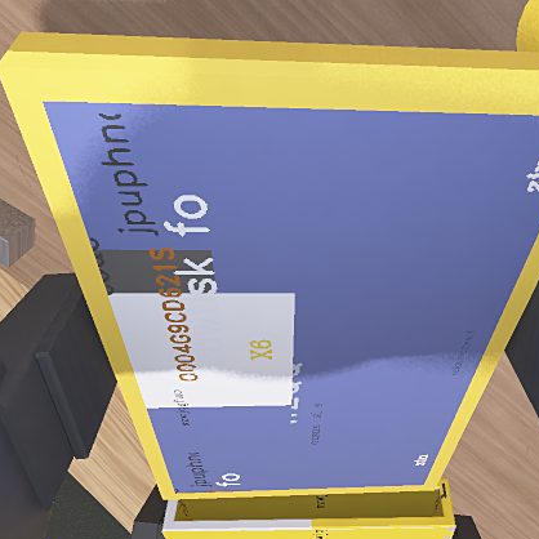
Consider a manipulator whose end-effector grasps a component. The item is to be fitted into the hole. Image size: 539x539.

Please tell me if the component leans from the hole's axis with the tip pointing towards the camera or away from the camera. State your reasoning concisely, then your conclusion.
Tip at [301, 483]
50 mm back along its center line: [308, 381]
If it were straight, that would be at [289, 372]
The difference has a component of 10.3 px towards the camera
At about 3.97 px/mm, that's 10.3 / 3.97 = 2.6 mm
Its tail end leans asin(2.6 / 50) = 3° that way, so its tip points away from the camera
So: away

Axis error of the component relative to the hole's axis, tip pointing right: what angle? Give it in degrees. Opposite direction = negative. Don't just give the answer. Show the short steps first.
Tip at [301, 483]
50 mm back along its center line: [308, 381]
If it were straight, that would be at [289, 372]
The difference has a component of 17.7 px right
At about 4.87 px/mm, that's 17.7 / 4.87 = 3.6 mm
Its tail end leans asin(3.6 / 50) = 4° that way, so its tip points left
So: -4

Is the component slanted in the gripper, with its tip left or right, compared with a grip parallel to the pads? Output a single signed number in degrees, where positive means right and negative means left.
-4

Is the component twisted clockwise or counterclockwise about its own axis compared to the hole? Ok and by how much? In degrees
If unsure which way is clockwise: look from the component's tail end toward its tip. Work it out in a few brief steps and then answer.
Across its tip, its midline runs from [170, 488] to [426, 479]
Matched to the hole, that would run from [171, 481] to [427, 486]
So it's rolled about 3° counterclockwise
So: counterclockwise, 3°

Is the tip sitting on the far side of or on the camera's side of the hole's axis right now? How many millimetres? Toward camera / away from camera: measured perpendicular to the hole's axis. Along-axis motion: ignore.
far side, 3.2 mm

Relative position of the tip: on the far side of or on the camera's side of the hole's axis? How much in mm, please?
far side, 3.2 mm

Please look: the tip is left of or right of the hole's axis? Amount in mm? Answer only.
left, 1.6 mm

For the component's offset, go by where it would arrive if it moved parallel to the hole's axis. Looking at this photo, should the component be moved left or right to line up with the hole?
It should be moved right.

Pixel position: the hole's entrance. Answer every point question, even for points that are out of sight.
[309, 503]

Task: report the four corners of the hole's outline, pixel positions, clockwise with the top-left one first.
[179, 491], [439, 487], [444, 516], [173, 520]

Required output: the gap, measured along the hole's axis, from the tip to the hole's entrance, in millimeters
5.6 mm

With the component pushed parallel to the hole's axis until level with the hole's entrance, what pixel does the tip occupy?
[302, 493]
